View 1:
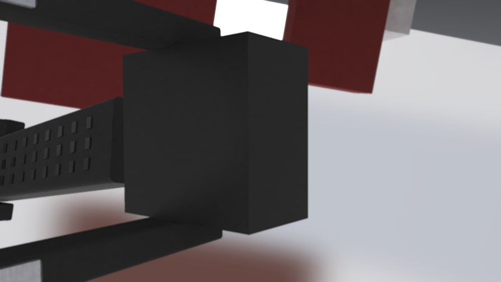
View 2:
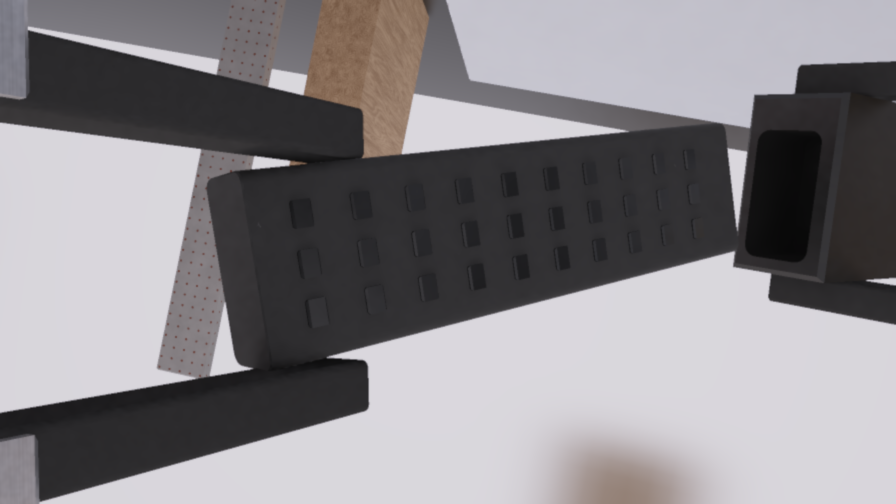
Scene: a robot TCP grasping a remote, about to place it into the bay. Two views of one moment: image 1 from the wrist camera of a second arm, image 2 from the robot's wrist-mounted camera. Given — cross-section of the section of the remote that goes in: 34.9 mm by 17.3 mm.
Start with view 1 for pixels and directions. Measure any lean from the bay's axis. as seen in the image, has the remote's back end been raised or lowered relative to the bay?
it's been lowered.

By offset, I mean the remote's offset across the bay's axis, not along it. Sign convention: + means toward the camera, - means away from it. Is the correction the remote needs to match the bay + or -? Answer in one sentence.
The correction is +.

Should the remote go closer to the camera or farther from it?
Closer

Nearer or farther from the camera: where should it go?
nearer
